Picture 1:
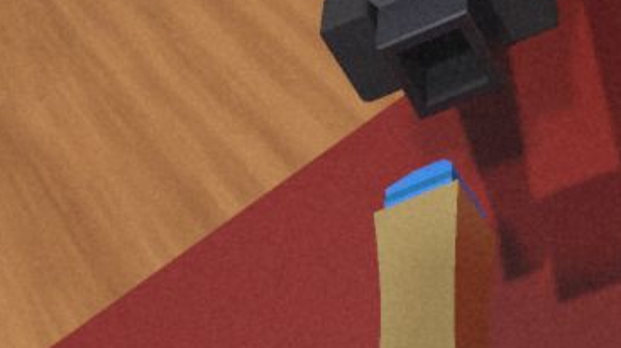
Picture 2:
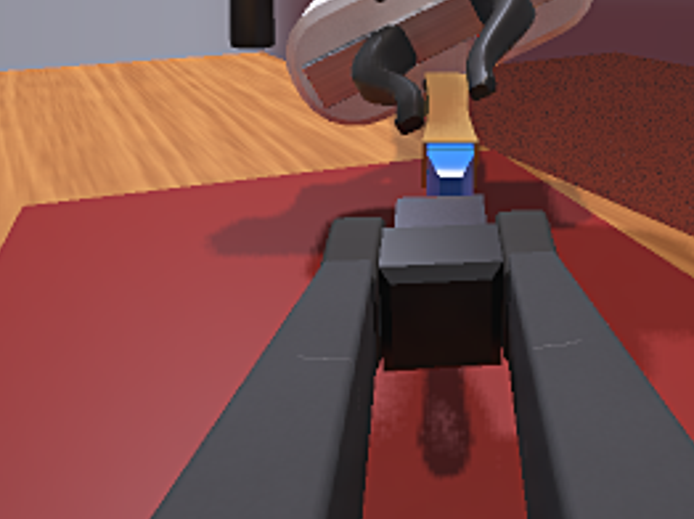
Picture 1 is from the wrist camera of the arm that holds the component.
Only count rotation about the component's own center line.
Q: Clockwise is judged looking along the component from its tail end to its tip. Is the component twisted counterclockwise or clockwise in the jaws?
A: counterclockwise
